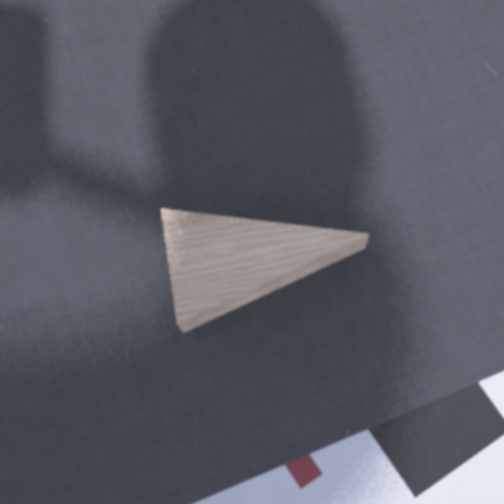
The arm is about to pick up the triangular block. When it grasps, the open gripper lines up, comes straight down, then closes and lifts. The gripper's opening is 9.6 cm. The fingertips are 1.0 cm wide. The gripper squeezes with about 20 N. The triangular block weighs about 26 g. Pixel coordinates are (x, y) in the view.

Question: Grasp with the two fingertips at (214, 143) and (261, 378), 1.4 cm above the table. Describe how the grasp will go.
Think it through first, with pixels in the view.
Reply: Way in: clear.
The fingers overlap it by 1.0 cm from their tips.
Width at the pads: 3.2 cm
Once gripped, the pads press on it about 15° from head-on.
Weight: about 26 g
Center of mass: (237, 261), 0.0 cm horizontally from the middle of where it's gripped
The pads can hold that.
Answer: It's held firmly, and lifts cleanly.
